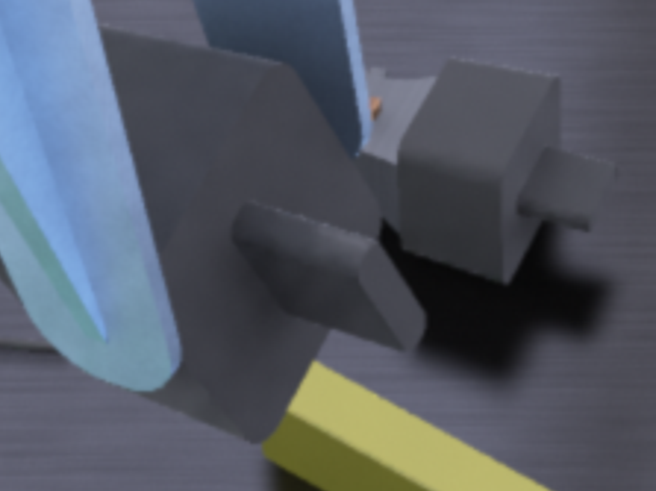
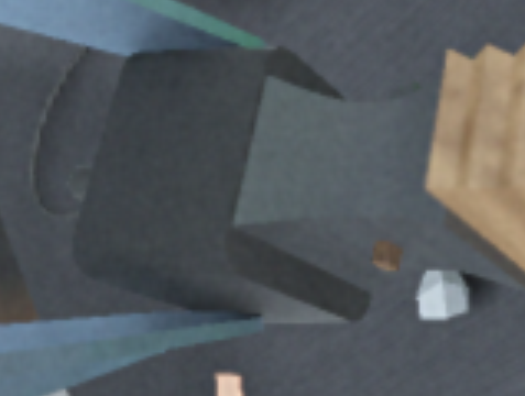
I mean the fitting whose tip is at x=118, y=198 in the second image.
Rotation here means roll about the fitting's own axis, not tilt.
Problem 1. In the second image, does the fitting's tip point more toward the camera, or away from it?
Away

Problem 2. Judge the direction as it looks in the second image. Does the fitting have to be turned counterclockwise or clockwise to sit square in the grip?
Counterclockwise

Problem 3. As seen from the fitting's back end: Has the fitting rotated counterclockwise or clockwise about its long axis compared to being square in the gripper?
Clockwise
